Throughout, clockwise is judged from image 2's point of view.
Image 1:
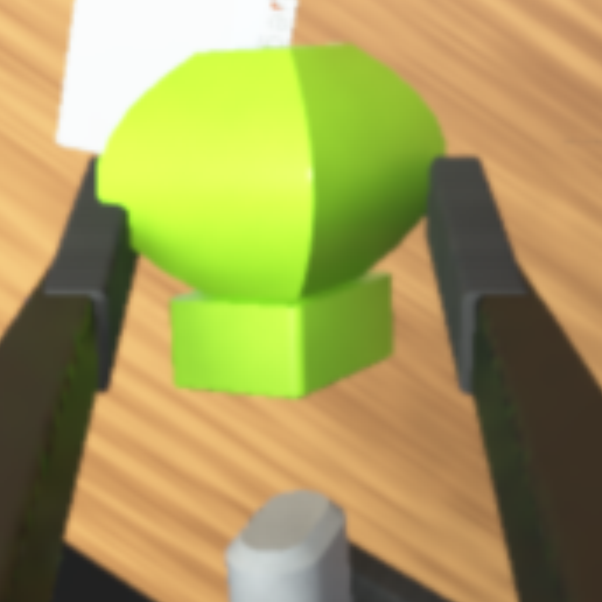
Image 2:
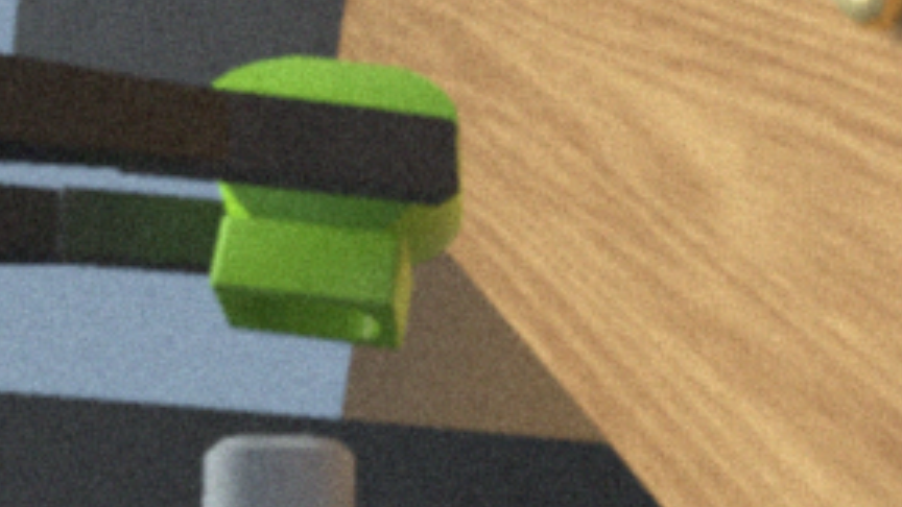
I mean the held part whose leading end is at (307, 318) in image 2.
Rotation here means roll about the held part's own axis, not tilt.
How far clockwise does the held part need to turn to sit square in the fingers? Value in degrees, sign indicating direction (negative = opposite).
28
